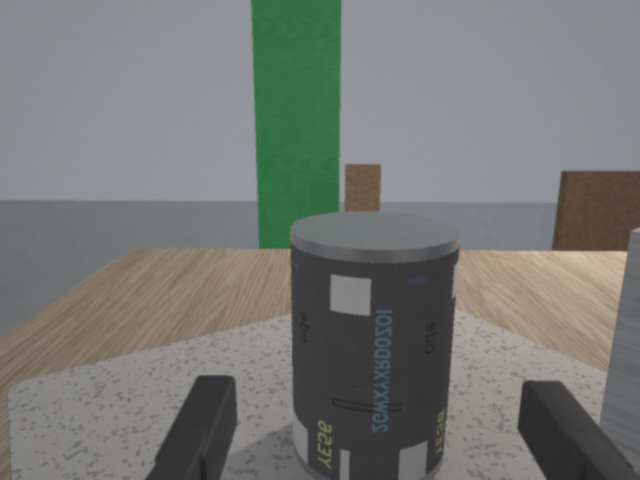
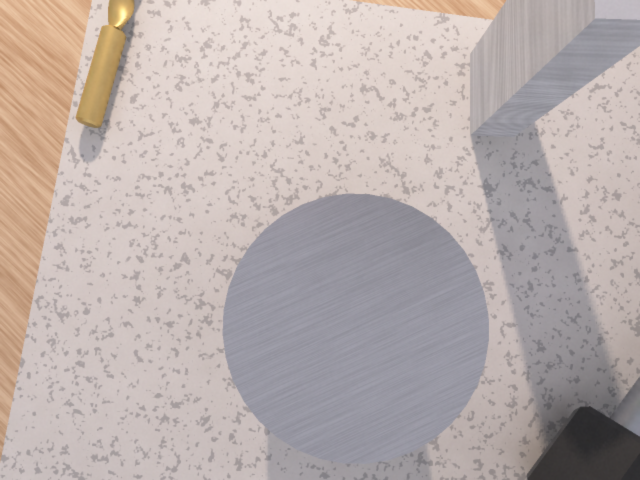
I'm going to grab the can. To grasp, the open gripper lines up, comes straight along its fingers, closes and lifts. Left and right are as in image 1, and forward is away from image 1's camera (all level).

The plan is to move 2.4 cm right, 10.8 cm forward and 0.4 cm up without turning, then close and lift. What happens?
A finger hits the can on the way in.
